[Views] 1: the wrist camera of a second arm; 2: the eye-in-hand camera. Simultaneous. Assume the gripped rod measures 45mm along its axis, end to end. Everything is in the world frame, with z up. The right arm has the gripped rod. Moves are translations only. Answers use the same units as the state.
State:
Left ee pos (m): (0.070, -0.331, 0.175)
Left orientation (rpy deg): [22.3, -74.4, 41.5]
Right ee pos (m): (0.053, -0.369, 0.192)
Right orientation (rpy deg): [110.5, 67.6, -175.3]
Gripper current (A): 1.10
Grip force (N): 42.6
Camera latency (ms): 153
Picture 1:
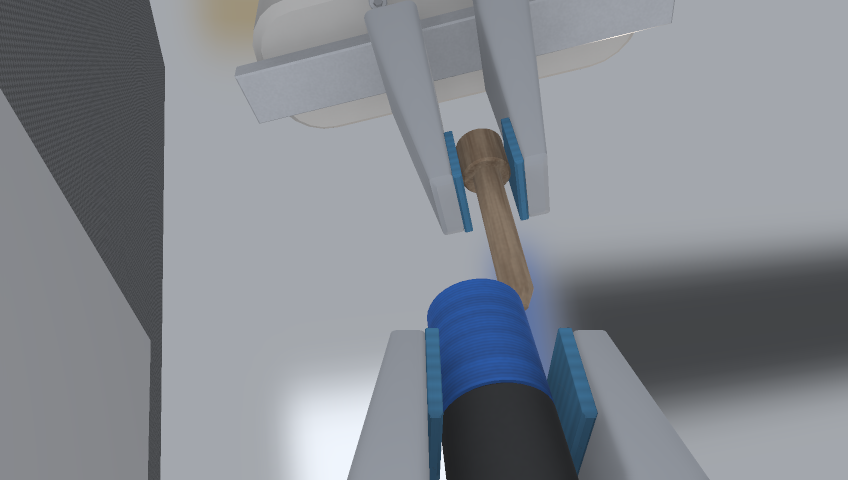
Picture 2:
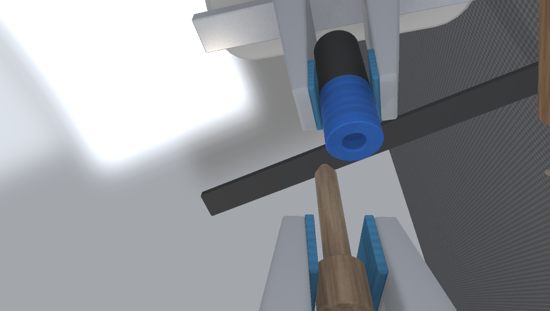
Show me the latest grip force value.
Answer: 42.6 N

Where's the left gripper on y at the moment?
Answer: -0.331 m
